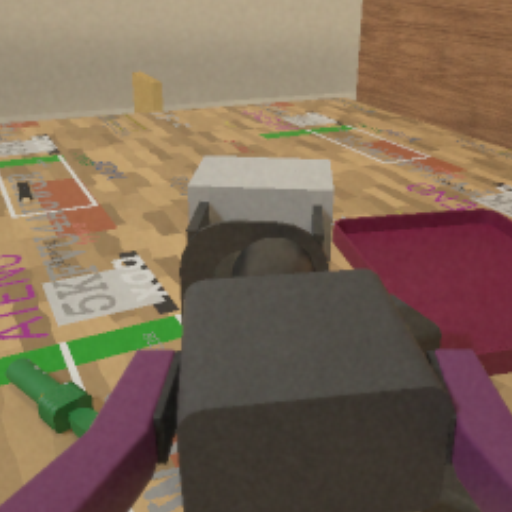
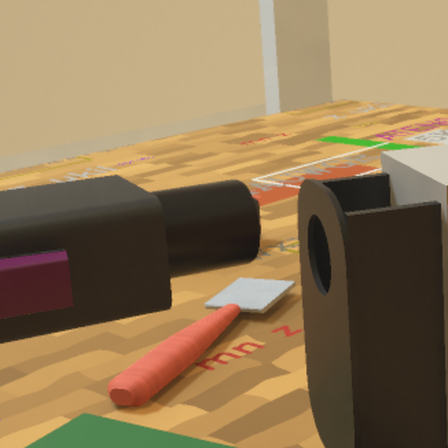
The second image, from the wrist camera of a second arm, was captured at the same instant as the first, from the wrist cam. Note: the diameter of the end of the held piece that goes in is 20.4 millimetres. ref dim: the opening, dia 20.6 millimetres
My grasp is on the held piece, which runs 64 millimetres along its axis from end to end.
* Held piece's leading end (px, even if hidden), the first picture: (272,273)
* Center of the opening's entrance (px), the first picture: (248,282)
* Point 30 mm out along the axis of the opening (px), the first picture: (238,341)
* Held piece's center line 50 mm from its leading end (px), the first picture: (303,404)
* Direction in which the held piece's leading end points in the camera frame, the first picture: [-0.15, -0.36, 0.92]
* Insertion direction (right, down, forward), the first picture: [0.00, -0.36, 0.93]
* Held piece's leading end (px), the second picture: (244,221)
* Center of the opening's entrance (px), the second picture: (318,254)
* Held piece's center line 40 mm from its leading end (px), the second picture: (74,249)
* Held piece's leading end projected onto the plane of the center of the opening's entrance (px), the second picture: (324,210)
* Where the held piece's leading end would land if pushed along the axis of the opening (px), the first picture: (276,240)
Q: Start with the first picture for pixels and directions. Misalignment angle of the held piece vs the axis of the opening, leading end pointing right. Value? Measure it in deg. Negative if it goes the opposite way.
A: -9
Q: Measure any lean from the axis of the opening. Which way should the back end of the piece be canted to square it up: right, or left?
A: It should be canted left.
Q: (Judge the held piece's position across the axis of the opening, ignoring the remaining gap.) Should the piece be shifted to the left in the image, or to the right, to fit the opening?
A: It should be shifted to the left.
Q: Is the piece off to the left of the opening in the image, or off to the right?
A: It's off to the right.
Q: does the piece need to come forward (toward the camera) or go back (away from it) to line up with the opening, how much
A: back, 14 mm
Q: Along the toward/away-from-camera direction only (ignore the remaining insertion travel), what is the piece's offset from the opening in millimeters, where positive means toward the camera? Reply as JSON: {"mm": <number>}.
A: {"mm": 14}
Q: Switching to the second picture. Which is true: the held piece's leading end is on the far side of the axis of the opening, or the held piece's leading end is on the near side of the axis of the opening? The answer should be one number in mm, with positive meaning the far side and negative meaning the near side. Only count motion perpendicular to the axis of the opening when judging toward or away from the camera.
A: -11
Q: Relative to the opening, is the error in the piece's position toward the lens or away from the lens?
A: Toward the lens
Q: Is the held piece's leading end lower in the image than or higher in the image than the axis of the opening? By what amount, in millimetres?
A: Higher, 11 mm
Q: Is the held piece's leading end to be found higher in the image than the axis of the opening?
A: Yes
